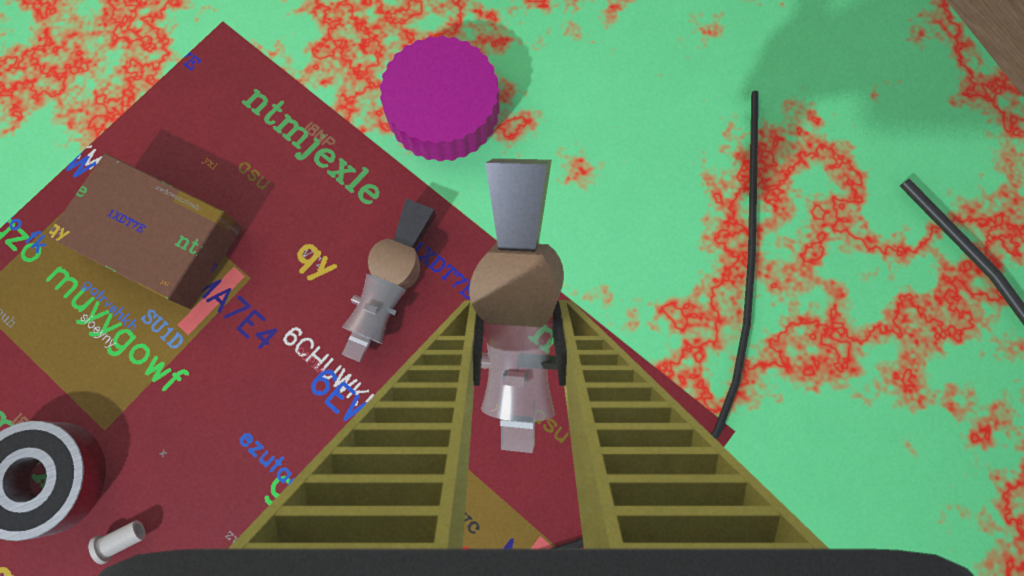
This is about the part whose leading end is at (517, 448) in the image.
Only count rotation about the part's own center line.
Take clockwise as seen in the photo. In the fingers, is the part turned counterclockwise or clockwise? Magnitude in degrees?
Clockwise, 11°
